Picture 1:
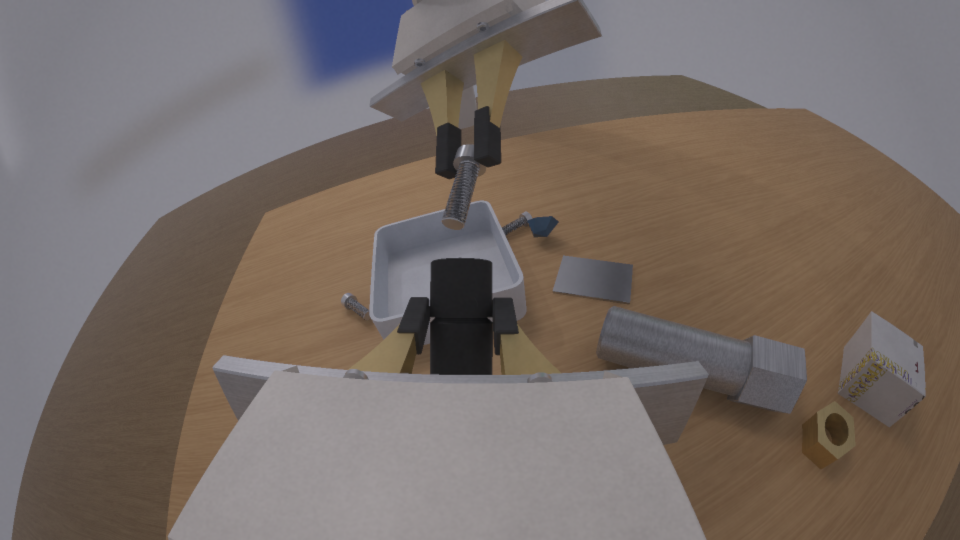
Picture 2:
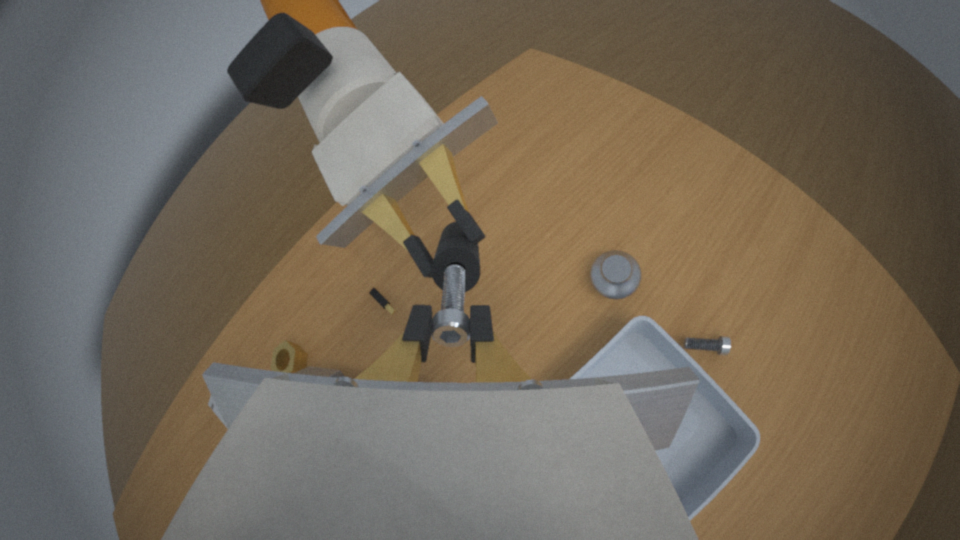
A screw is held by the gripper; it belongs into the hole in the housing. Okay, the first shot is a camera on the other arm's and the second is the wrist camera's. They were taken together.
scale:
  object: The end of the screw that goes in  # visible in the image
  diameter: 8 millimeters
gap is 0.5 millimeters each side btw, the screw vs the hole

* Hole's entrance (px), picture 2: (455, 271)

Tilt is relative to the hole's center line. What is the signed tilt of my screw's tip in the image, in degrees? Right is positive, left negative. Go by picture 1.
-13°
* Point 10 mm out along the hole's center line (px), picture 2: (454, 281)

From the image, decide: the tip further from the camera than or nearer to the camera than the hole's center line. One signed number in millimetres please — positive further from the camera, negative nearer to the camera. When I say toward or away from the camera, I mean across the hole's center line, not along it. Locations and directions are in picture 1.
-3.1

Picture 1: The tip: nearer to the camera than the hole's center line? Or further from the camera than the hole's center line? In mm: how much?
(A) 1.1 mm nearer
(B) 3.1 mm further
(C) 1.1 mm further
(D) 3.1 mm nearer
D
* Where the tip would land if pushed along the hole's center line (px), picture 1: (452, 260)
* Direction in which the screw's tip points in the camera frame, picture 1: [-0.21, 0.91, -0.35]
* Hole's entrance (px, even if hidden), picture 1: (461, 262)
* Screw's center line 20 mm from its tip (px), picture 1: (466, 177)
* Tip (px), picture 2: (455, 272)
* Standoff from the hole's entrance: 12.2 mm
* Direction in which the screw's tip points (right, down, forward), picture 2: [-0.01, -0.64, 0.77]
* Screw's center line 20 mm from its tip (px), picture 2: (452, 310)
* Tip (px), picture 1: (452, 224)

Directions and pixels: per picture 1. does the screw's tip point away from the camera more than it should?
no

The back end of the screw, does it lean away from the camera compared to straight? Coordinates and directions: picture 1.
Yes
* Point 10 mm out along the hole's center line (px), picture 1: (461, 233)
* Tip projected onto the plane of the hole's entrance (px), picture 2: (456, 261)

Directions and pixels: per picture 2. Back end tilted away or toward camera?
away
